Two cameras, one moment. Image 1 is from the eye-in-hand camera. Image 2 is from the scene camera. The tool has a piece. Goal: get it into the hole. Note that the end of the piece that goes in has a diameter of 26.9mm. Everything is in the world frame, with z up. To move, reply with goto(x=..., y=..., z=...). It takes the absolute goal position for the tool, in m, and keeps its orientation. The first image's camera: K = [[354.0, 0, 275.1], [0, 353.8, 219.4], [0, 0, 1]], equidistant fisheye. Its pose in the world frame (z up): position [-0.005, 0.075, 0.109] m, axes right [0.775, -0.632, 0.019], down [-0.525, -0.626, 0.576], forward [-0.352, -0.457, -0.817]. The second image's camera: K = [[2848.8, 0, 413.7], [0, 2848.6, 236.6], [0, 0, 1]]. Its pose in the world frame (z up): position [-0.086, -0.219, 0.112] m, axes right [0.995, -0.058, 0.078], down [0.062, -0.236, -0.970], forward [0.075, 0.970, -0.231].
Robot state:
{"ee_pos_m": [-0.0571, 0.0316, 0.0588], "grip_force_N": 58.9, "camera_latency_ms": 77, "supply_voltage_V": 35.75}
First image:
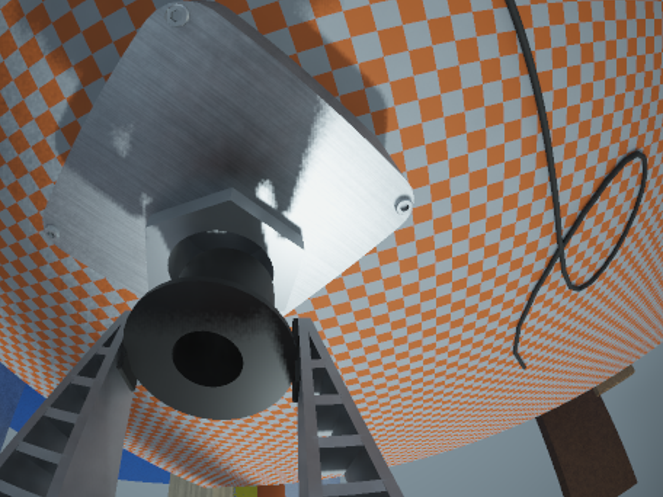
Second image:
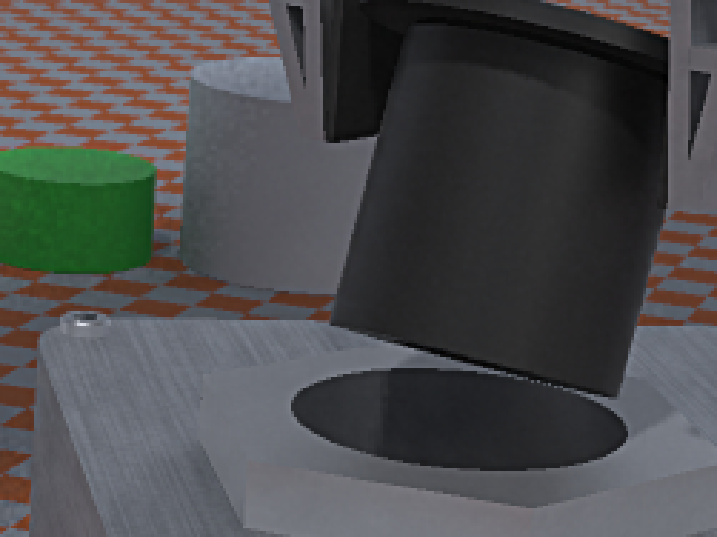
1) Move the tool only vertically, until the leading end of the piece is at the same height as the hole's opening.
goto(x=-0.0571, y=0.0316, z=0.0527)
